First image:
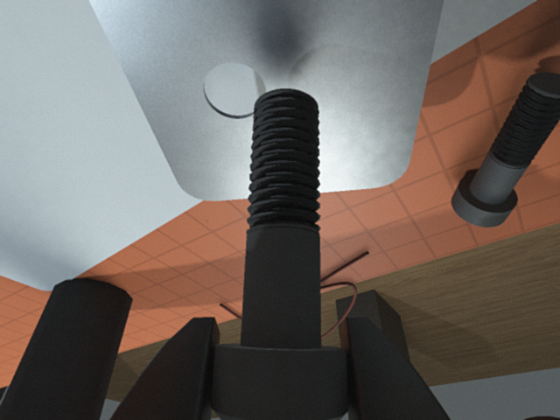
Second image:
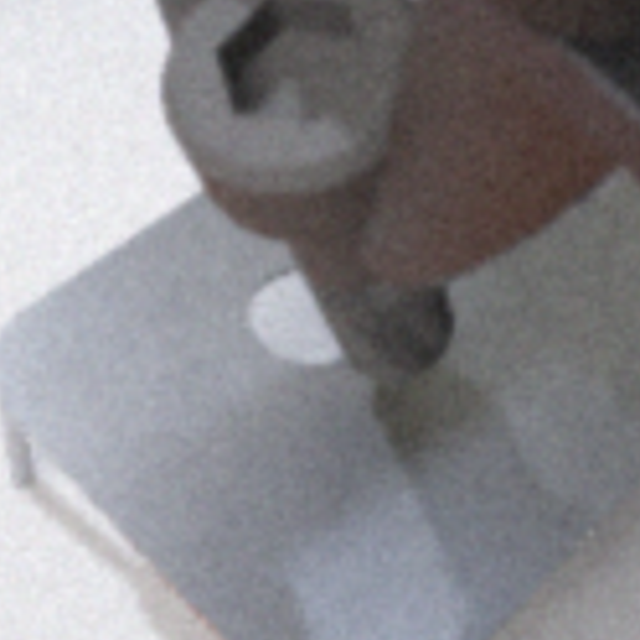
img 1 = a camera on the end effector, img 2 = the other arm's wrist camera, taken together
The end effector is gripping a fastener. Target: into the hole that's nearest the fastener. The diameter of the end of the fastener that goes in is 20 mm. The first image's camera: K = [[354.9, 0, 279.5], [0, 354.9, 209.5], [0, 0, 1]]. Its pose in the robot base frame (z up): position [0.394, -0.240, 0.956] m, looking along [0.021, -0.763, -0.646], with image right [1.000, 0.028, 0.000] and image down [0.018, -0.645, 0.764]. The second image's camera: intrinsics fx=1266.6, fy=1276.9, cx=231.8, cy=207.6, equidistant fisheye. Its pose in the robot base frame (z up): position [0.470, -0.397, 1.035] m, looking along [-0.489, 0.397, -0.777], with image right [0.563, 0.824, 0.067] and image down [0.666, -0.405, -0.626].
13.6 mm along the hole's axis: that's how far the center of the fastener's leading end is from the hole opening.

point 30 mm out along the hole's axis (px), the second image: (329, 206)
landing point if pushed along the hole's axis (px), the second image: (382, 372)
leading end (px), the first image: (286, 107)
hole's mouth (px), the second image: (308, 313)
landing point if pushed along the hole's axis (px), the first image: (285, 83)
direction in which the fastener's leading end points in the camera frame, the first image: [0.03, -0.95, 0.32]

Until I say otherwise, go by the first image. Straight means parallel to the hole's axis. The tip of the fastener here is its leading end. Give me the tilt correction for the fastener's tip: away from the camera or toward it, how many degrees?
Away from the camera, 22°

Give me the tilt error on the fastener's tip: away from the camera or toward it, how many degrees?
Toward the camera, 22°

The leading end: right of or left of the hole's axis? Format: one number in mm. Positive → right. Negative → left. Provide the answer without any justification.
16.4
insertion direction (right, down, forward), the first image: [0.00, -0.76, 0.65]
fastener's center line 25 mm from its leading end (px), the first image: (284, 185)

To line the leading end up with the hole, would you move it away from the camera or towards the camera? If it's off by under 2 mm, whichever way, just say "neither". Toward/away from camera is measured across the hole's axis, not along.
away
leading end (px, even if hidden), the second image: (395, 328)
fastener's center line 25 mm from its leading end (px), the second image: (372, 267)
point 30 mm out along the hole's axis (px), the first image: (226, 152)
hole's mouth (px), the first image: (234, 92)

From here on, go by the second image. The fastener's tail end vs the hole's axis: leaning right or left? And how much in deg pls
15° left

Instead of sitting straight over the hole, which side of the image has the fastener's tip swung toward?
Right
